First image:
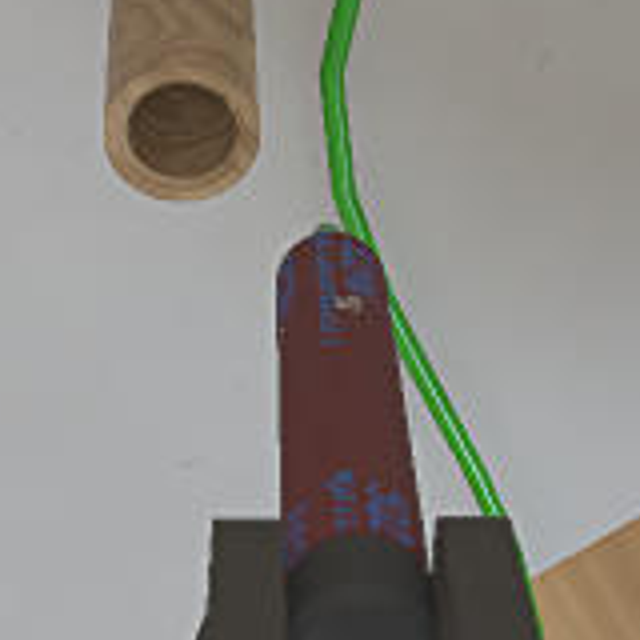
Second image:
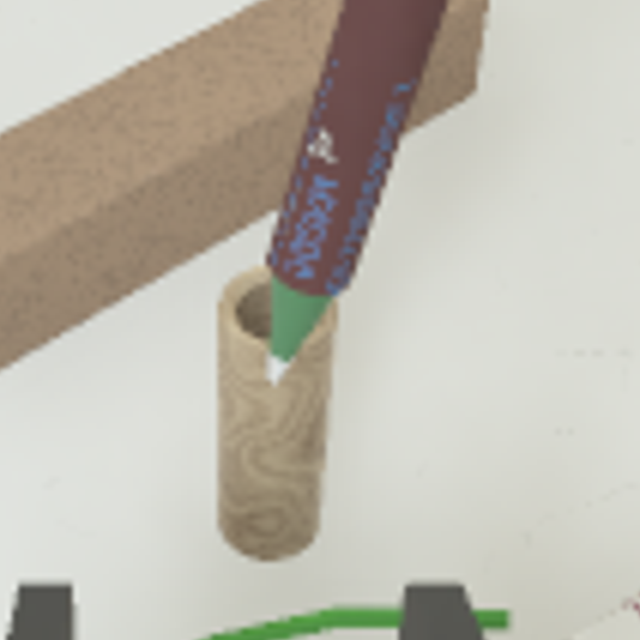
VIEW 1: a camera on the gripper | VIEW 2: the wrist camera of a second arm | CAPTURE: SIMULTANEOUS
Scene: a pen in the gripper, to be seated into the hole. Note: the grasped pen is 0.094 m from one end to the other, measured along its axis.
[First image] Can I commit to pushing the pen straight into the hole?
Not yet. Swing the pen's tail end 14° away from the viewer, pivoting on its leading end. Shift the pen 15 mm to the left and 9 mm toward the viewer. Then guide it straight in.
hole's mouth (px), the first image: [181, 136]
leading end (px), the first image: [325, 224]
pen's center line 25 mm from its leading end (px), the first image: [332, 306]
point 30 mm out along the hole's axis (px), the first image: [182, 297]
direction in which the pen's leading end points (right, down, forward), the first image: [-0.03, -0.35, 0.93]
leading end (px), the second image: [273, 379]
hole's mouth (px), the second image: [278, 306]
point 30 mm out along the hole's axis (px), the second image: [286, 138]
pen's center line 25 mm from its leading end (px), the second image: [323, 226]
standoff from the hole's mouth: 4 mm
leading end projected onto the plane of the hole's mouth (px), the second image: [272, 401]
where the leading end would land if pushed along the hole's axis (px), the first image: [323, 202]
